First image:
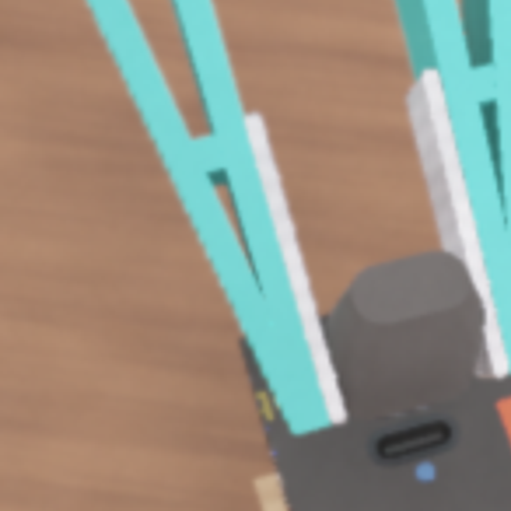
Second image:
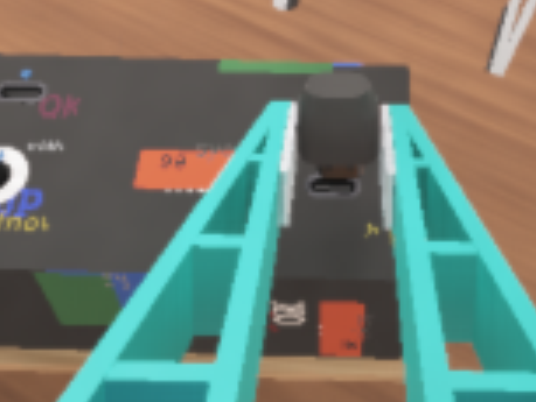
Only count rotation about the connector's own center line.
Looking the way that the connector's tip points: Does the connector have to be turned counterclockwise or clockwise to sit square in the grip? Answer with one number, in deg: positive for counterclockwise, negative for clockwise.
0

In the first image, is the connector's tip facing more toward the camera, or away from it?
away
